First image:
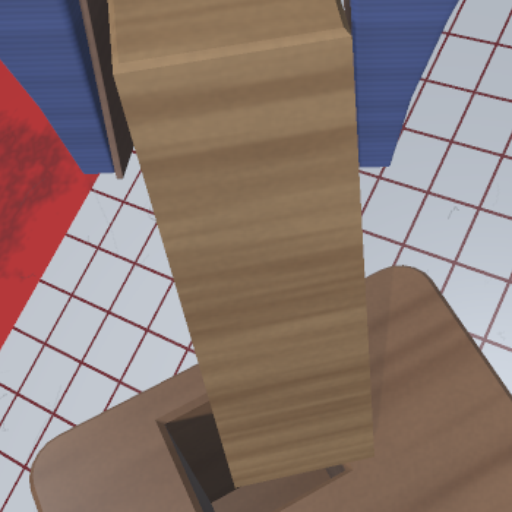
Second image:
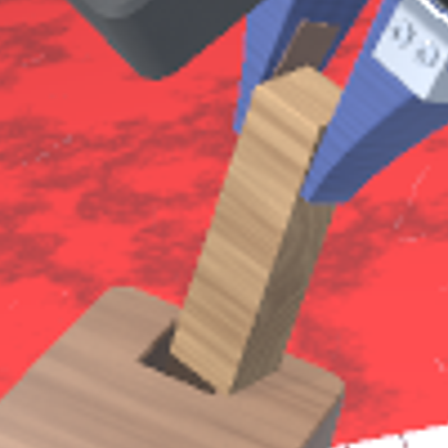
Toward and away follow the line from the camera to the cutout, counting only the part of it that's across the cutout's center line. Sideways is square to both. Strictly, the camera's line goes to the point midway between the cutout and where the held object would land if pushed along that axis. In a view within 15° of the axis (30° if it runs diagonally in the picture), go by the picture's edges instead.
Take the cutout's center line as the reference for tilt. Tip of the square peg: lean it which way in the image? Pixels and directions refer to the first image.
Right

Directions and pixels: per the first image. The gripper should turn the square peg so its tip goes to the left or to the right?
So the tip goes to the right.

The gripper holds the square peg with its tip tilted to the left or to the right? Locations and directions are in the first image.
The tip is tilted to the left.

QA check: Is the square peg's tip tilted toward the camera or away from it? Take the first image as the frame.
The tip is tilted 2° toward the camera.

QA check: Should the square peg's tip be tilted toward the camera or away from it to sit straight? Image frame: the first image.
The tip should be tilted 2° away from the camera.

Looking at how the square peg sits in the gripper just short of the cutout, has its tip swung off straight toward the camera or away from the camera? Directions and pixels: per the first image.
Its tip has swung 2° toward the camera.

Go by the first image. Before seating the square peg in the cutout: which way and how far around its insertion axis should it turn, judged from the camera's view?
counterclockwise 16°

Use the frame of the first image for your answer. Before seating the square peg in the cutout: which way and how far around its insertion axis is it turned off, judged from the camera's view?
clockwise 16°

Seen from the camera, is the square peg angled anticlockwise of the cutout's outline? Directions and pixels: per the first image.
No

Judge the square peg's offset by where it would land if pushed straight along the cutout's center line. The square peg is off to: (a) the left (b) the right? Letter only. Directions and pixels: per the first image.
b

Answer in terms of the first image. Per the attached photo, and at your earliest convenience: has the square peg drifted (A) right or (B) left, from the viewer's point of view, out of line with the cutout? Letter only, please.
A

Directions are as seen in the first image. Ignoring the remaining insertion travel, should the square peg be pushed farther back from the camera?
No.

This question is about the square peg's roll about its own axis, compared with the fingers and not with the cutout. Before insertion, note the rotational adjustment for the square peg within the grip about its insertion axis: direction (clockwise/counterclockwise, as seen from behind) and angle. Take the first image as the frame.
Clockwise, 12°
